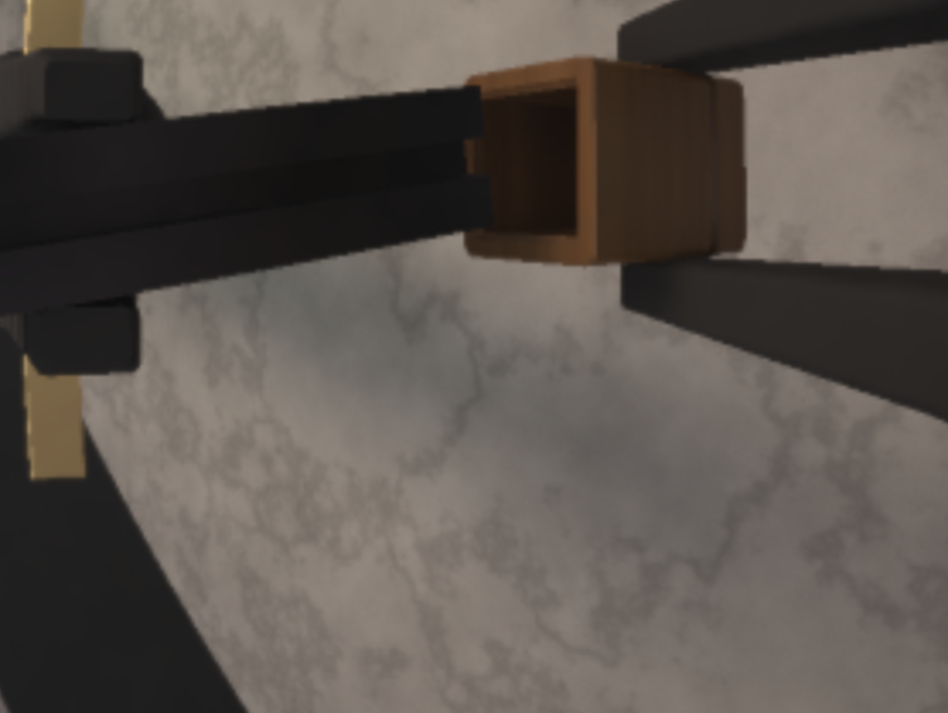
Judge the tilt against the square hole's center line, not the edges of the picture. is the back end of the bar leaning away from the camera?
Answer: yes

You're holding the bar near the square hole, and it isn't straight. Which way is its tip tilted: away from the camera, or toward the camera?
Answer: toward

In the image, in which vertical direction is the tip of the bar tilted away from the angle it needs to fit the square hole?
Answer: Up

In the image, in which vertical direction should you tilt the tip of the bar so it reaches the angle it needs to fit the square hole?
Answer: Down

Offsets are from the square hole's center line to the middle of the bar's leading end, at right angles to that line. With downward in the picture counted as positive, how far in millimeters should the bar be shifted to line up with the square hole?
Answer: +1 mm

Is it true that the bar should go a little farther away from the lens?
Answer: No

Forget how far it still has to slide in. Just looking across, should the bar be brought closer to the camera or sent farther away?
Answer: closer

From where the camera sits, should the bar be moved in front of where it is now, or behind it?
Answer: in front
